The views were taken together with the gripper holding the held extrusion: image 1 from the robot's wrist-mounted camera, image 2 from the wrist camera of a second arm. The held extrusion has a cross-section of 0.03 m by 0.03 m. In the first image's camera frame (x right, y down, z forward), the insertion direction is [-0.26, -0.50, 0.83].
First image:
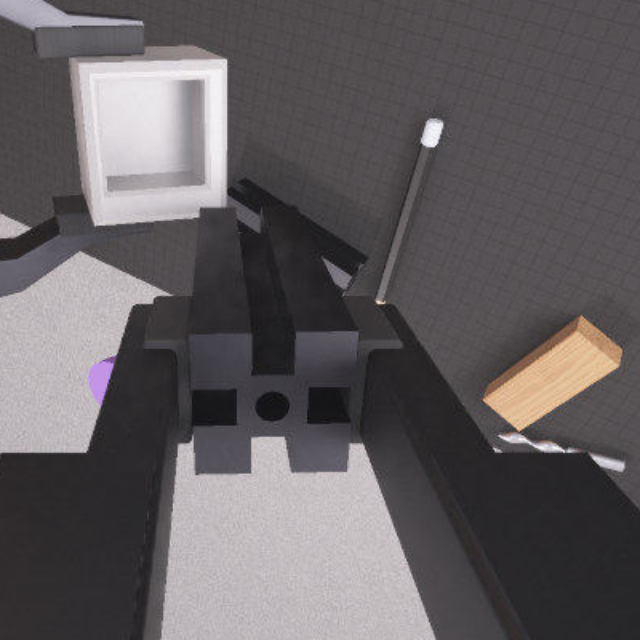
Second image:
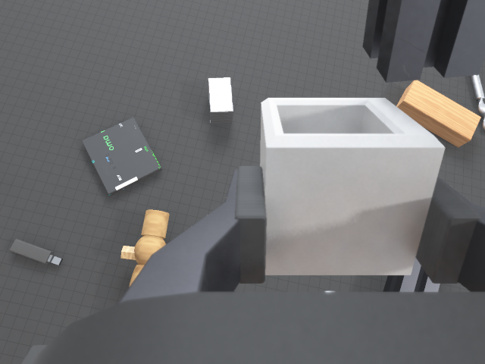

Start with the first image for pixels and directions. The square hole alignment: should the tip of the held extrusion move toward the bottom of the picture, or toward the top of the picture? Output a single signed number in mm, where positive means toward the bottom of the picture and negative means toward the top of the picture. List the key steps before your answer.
Tip at (247, 253), square hole at (156, 137)
Gap along the axis ≈ 12.4 mm
Pushed straight in, it lands at (237, 240)
Its miss has a component of 108.6 px toward the bottom of the picture
Scale that way ≈ 3.12 px/mm
Offset = 108.6 / 3.12 = 34.8 mm
Final answer: -34.8

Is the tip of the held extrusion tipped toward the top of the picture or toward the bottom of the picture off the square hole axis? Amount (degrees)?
Down, 5°

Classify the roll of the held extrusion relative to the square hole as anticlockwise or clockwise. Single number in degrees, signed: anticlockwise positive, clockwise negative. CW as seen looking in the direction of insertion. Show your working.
Across its tip, its midline runs from (201, 254) to (294, 252)
Matched to the square hole, that would run from (201, 253) to (294, 252)
So it's rolled about 1° anticlockwise
Final answer: 1

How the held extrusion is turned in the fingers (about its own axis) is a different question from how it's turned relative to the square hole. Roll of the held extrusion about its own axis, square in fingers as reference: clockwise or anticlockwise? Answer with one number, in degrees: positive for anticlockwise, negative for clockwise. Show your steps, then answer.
Across its tip, its midline runs from (201, 254) to (294, 252)
Square in the fingers, that would run from (201, 253) to (294, 253)
So it's rolled about 1° anticlockwise
Final answer: 1

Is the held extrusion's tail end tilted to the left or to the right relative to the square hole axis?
Left

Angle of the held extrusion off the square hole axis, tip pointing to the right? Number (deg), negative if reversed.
15

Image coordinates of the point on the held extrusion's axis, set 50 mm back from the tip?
(256, 309)

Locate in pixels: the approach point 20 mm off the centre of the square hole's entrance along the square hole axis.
(169, 152)

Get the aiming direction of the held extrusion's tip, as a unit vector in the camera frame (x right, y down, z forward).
[-0.01, -0.44, 0.90]

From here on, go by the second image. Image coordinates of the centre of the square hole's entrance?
(330, 114)

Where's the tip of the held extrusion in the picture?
(415, 59)

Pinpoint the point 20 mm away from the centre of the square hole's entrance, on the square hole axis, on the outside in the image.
(337, 47)

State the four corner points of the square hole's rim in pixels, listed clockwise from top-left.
(276, 101), (365, 101), (398, 132), (284, 132)

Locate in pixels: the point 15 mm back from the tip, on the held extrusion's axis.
(425, 16)

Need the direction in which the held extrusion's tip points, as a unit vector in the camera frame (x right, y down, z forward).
[0.08, 0.74, 0.67]

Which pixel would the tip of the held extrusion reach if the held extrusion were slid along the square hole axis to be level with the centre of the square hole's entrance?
(408, 93)
